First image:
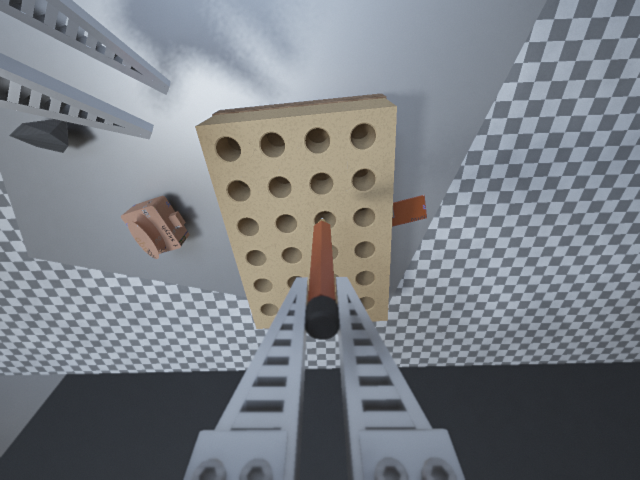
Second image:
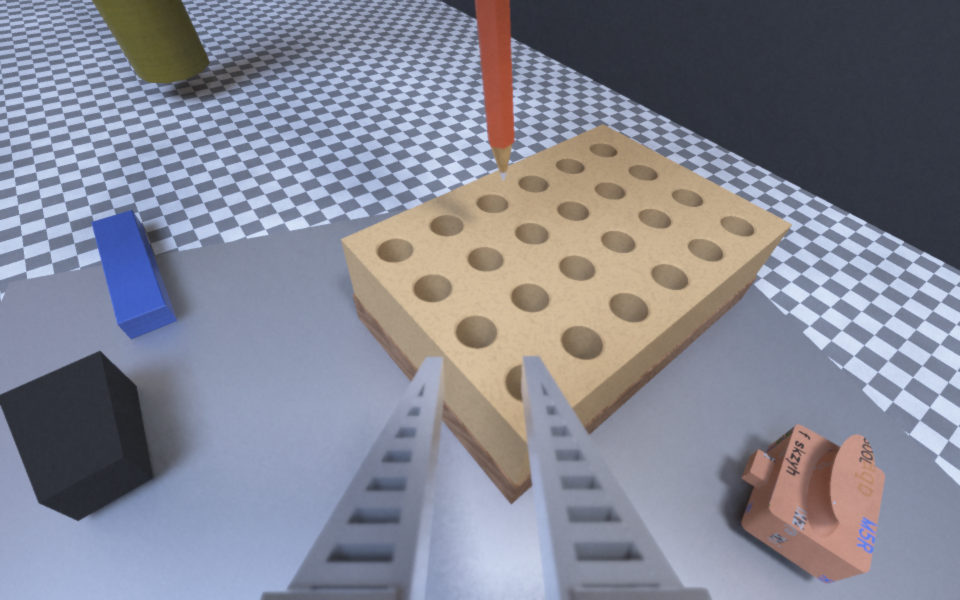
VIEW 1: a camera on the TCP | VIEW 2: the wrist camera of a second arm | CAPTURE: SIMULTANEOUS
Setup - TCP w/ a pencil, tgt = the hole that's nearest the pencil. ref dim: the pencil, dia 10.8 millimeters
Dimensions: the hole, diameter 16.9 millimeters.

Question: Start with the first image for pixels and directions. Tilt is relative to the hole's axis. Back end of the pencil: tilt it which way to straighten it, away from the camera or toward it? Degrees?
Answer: Away from the camera, 10°
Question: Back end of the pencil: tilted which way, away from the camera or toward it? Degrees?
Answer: Toward the camera, 10°
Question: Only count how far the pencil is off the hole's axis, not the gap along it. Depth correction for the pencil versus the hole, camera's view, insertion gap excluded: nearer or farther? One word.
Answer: nearer
